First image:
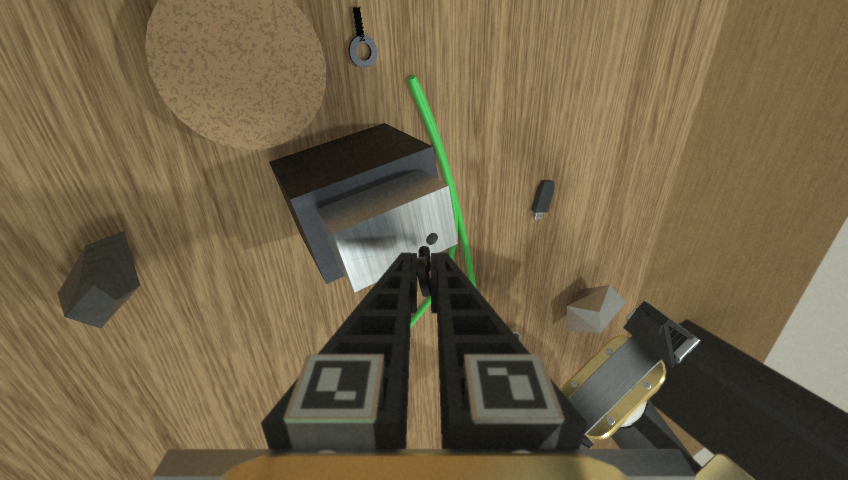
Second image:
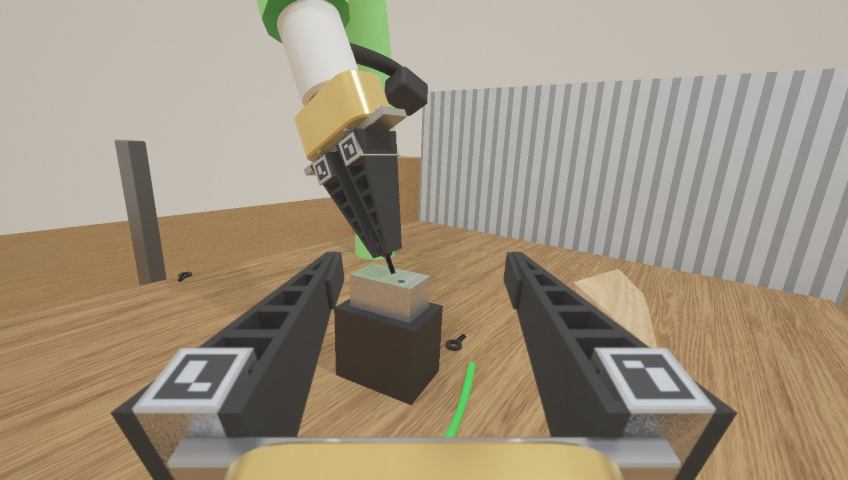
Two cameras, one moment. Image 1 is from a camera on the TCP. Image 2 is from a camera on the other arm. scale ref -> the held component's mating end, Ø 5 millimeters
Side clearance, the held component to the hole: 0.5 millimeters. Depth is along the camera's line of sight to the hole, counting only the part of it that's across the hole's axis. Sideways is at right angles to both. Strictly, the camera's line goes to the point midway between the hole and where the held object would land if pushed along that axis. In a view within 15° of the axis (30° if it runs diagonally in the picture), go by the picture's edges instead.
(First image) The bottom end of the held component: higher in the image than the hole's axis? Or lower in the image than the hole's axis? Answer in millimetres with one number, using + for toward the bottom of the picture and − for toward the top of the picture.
+6.0
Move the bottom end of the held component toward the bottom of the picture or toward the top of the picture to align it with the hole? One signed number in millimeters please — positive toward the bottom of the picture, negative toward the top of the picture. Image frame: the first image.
-6.0
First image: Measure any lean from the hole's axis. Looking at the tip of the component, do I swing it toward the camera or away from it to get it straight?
Toward
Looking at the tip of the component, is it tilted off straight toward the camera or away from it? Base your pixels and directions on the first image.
Away
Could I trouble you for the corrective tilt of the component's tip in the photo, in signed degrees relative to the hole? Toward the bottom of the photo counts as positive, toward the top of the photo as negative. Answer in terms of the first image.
+21°
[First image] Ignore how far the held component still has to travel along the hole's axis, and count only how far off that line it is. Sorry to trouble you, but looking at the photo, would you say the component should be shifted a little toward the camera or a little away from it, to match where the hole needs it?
away
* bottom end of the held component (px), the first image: (424, 250)
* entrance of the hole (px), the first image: (432, 238)
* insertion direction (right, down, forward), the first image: [-0.47, -0.42, 0.78]
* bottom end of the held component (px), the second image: (393, 273)
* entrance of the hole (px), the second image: (401, 281)
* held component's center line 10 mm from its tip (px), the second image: (388, 260)
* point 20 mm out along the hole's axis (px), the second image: (402, 254)
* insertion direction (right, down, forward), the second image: [-0.04, 0.96, 0.26]
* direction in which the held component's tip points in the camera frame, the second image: [0.33, 0.94, -0.05]
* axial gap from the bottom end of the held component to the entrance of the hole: 4.7 mm
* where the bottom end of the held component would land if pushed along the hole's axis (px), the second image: (393, 279)
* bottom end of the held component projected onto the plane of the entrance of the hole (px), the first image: (419, 245)
